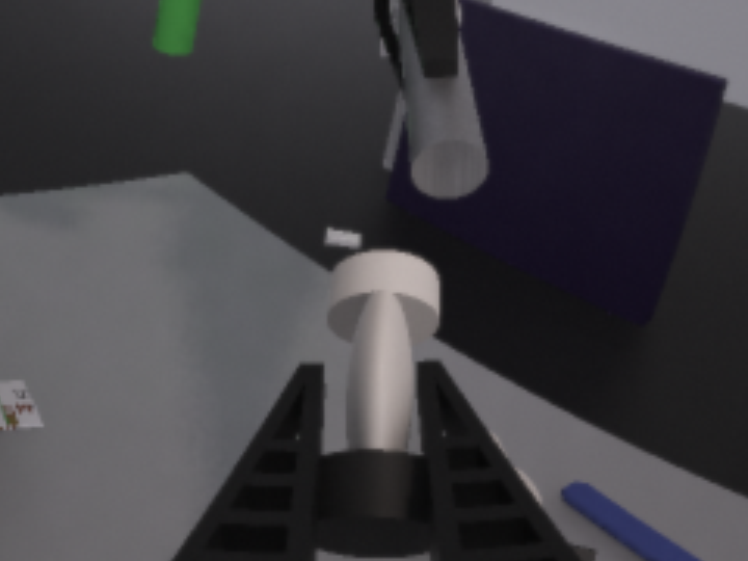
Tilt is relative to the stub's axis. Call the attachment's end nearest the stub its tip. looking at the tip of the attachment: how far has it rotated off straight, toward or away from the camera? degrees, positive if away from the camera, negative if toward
-8°
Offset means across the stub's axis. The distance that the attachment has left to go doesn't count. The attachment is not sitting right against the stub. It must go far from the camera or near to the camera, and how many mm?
Near to the camera, by 26.2 mm.
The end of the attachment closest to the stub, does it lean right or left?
It leans right.
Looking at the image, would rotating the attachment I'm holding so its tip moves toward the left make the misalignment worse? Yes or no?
No
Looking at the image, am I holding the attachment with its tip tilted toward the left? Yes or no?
No
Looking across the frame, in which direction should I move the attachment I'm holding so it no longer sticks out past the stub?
To the right.
